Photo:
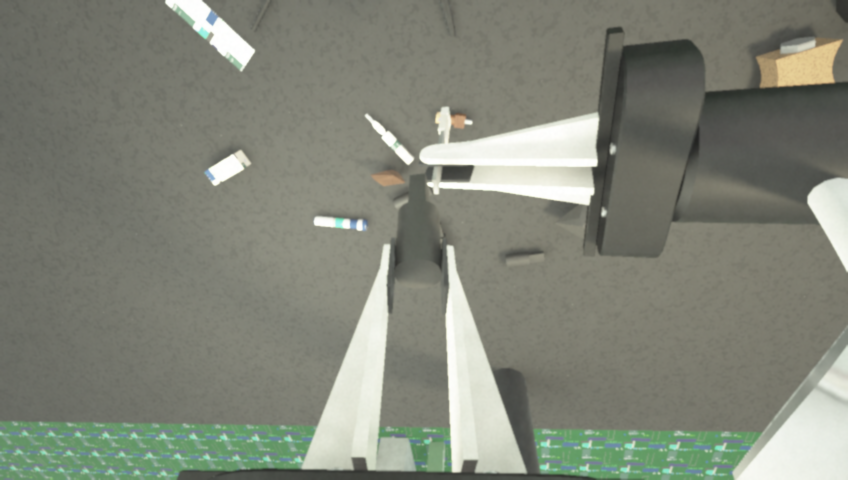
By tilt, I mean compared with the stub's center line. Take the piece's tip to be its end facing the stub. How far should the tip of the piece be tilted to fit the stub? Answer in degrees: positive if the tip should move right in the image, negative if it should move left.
+7°
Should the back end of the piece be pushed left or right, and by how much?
Left, 7°
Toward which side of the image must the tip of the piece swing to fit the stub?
Right
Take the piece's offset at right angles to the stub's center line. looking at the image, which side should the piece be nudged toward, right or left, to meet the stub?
right
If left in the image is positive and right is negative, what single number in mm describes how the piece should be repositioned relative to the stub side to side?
-8.0 mm
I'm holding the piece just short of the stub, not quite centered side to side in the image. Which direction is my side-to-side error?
Leftward.
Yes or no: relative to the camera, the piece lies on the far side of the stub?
No
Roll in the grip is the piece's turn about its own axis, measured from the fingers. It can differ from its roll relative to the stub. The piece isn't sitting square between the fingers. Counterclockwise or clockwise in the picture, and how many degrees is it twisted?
Counterclockwise, 10°
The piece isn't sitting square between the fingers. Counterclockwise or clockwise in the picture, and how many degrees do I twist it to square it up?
Clockwise, 10°
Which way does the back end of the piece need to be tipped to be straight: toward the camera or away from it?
The back end needs to be tipped toward the camera.
